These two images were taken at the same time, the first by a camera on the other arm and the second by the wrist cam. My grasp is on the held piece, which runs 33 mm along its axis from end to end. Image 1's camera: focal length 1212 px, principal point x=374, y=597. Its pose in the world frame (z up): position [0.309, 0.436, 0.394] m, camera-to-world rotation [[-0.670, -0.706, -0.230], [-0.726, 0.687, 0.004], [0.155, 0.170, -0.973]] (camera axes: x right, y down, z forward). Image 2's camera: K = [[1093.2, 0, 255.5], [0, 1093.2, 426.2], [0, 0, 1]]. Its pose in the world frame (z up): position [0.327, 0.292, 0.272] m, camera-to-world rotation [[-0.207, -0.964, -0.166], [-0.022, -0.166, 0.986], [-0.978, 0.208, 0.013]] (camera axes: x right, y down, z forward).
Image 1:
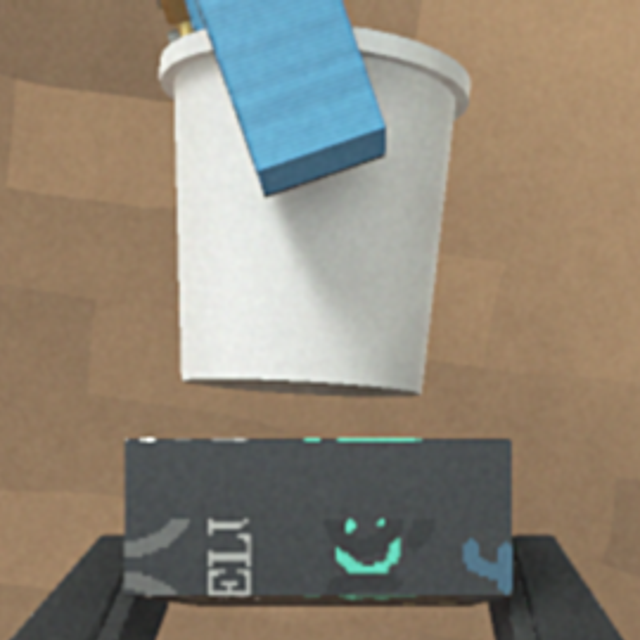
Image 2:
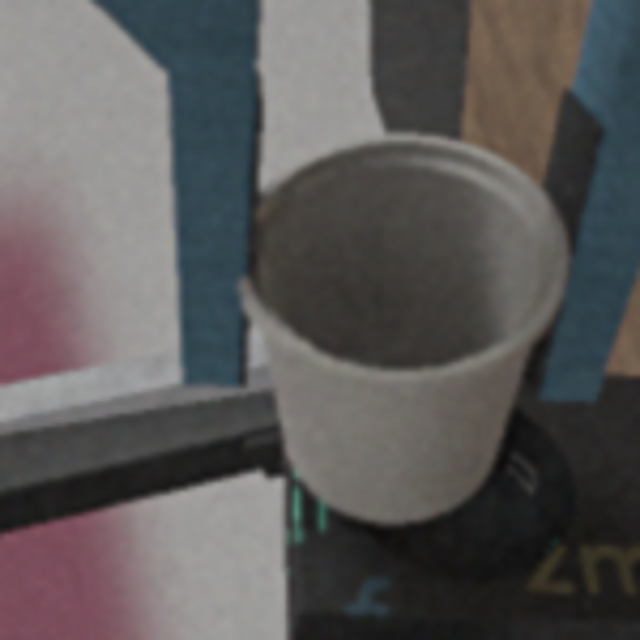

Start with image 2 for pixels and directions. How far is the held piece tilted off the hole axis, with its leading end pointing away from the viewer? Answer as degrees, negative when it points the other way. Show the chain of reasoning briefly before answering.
Leading end at x=390, y=430
30 mm back along its center line: x=398, y=268
If it were straight, that would be at x=437, y=257
The difference has a component of 19.5 px toward the viewer
At about 6.73 px/mm, that's 19.5 / 6.73 = 2.9 mm
Its tail end leans asin(2.9 / 30) = 6° that way, so its leading end points away from the viewer
=> +6
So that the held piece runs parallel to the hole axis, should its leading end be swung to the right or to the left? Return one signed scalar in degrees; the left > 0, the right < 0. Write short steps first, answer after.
Leading end at x=390, y=430
30 mm back along its center line: x=398, y=268
If it were straight, that would be at x=437, y=257
The difference has a component of 32.7 px to the left
At about 9.68 px/mm, that's 32.7 / 9.68 = 3.4 mm
Its tail end leans asin(3.4 / 30) = 7° that way, so its leading end points to the right
=> +7
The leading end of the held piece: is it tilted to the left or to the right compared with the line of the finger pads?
Right
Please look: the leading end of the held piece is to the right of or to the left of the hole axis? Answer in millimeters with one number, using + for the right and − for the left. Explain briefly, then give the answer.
Leading end at x=390, y=430, hole at x=458, y=477
Gap along the axis ≈ 7.4 mm
Pushed straight in, it lands at x=381, y=463
Its miss has a component of 78.0 px to the left
Scale that way ≈ 7.72 px/mm
Offset = 78.0 / 7.72 = 10.1 mm
=> -10.1
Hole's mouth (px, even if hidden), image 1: x=322, y=467
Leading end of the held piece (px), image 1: x=302, y=388
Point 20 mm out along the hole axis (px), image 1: x=322, y=300
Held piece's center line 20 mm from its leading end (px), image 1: x=310, y=203
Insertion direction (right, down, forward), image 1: [0.00, 1.00, -0.03]
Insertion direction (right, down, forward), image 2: [-0.06, 0.60, 0.80]
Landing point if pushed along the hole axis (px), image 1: x=302, y=454
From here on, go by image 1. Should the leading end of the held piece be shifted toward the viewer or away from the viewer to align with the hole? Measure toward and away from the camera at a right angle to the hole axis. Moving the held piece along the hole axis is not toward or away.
Away
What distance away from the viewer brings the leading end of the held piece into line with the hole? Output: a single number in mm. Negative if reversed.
+10.0
